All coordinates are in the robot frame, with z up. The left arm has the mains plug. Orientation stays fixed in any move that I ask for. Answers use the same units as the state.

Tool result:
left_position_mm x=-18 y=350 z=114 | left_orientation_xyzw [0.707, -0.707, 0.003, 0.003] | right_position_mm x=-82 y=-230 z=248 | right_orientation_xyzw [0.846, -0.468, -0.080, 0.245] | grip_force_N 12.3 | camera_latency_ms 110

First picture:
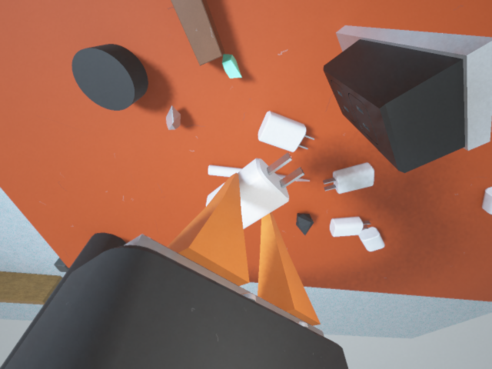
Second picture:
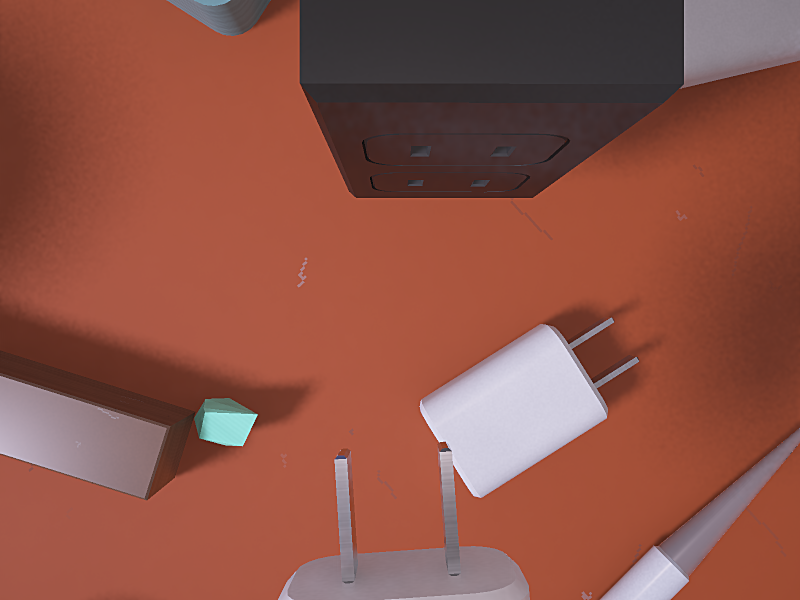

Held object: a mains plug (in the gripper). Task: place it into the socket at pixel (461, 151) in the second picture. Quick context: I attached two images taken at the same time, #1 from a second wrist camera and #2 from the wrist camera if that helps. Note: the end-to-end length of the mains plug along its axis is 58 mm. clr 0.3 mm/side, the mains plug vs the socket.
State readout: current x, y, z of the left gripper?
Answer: x=-18 y=350 z=114
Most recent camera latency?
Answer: 110 ms
